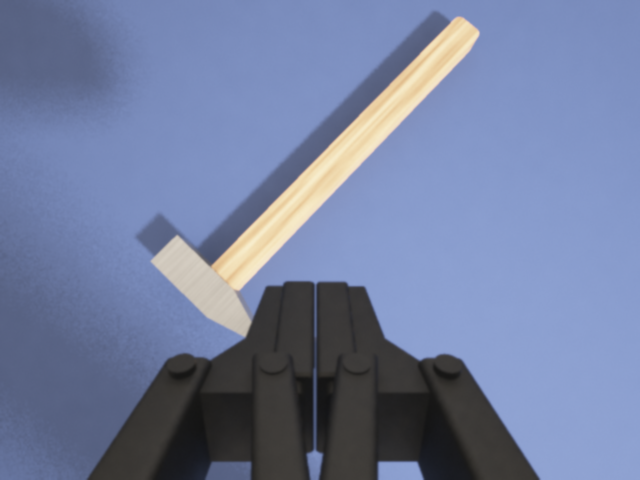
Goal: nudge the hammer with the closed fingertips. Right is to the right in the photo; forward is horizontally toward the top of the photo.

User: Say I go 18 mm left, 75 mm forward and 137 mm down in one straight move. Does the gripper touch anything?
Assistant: Yes
